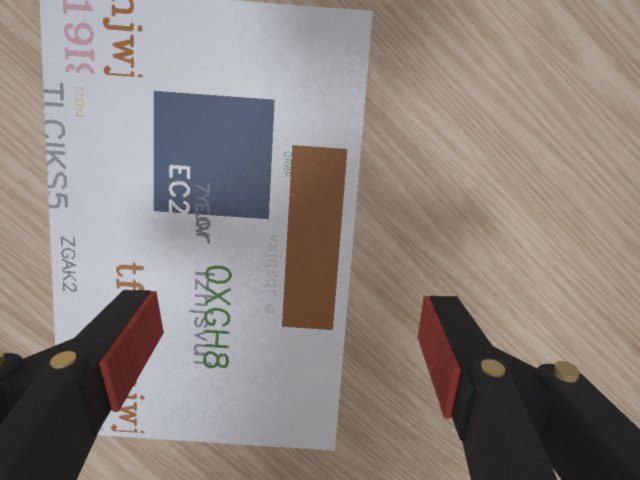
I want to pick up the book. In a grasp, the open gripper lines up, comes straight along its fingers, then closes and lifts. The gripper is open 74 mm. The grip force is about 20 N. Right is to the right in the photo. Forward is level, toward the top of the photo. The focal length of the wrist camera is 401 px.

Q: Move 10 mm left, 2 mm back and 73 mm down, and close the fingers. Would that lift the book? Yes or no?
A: No
